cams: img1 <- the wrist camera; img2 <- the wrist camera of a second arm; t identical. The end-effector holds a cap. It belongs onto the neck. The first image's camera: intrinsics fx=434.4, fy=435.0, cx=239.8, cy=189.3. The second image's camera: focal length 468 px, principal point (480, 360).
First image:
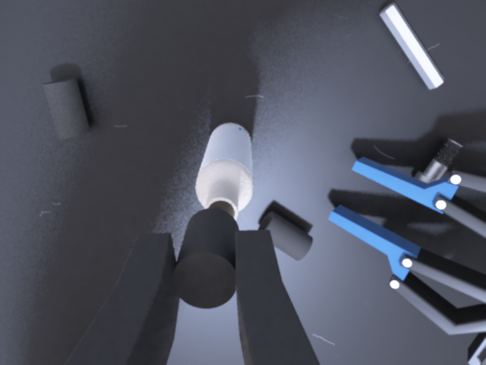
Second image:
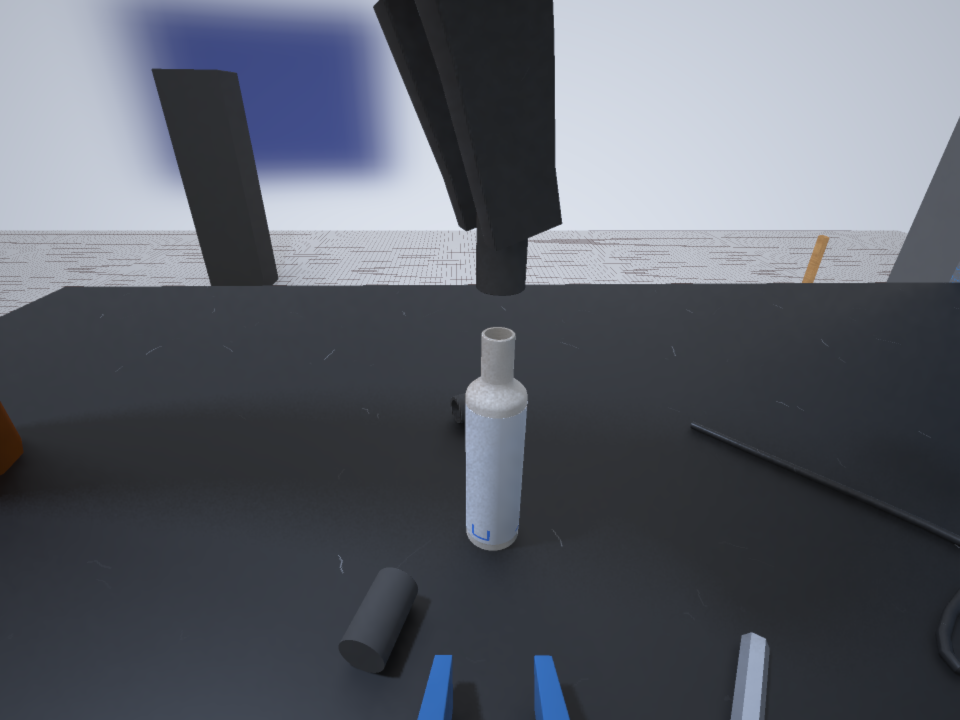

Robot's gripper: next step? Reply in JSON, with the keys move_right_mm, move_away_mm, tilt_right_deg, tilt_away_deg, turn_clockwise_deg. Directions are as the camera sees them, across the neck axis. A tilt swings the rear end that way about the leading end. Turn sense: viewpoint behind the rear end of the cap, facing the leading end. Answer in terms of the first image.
{"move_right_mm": 1.9, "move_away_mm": 0.6, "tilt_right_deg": 0, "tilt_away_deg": 0, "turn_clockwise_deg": 0}
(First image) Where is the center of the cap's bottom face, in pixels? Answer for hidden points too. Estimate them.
(212, 231)
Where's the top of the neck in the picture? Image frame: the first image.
(220, 213)
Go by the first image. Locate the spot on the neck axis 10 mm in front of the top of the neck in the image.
(219, 224)
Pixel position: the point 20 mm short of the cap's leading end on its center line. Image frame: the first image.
(208, 261)
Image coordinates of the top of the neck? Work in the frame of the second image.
(498, 333)
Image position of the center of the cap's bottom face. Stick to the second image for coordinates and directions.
(500, 287)
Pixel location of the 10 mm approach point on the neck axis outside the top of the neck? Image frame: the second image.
(499, 309)
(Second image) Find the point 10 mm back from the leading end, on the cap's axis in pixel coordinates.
(501, 260)
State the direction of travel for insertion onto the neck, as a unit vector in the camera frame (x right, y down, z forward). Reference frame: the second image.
[-0.01, 0.88, 0.48]
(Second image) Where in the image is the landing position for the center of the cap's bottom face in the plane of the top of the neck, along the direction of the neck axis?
(499, 331)
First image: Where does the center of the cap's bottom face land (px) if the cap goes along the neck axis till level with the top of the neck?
(216, 211)
